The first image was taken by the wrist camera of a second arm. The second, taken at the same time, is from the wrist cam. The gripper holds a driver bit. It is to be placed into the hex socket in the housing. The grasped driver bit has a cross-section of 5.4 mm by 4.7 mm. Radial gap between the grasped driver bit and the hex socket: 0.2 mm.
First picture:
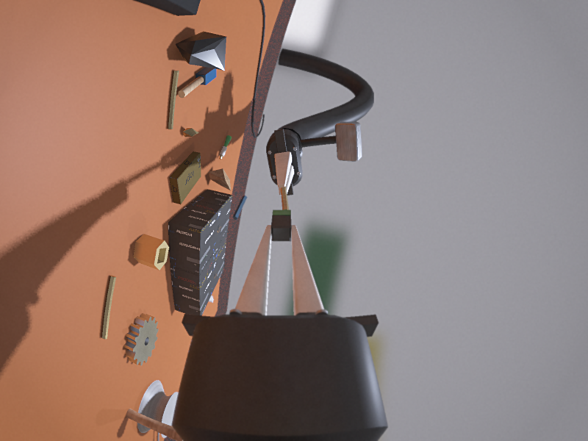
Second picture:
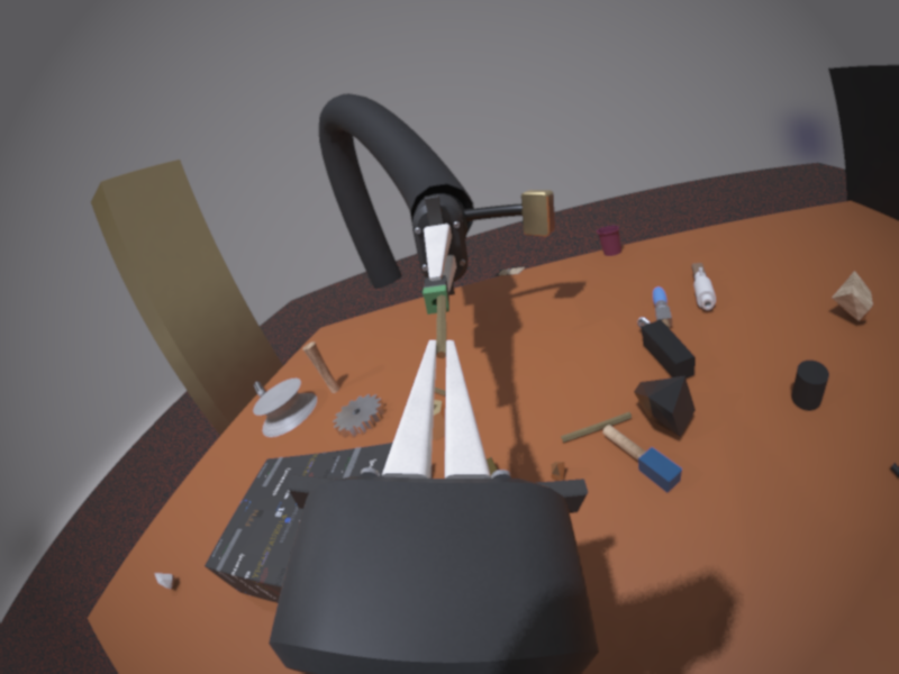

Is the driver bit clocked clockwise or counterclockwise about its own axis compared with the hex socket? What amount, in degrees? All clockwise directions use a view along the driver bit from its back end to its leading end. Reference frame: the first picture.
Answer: Hard to tell from this view: somewhere between 22° clockwise and 10° counterclockwise. A closer look or another angle would help.
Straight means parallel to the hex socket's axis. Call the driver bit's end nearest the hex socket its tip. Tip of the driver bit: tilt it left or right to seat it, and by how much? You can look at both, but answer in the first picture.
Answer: Left by 3°
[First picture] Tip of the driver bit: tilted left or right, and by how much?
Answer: Right by 3°
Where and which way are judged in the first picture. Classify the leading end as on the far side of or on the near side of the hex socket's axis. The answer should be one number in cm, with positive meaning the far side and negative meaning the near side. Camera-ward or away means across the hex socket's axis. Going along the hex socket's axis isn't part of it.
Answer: -0.38
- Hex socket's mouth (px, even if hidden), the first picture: (281, 217)
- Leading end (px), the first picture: (286, 211)
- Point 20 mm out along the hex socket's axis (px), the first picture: (282, 205)
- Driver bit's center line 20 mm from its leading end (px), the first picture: (284, 200)
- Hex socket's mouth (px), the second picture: (436, 302)
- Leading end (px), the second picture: (441, 298)
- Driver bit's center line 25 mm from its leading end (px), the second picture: (441, 322)
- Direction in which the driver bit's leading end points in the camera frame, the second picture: [-0.01, -0.59, 0.81]
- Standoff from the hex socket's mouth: 0.20 cm
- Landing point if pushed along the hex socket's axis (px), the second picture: (441, 296)
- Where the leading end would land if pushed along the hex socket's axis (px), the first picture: (286, 213)
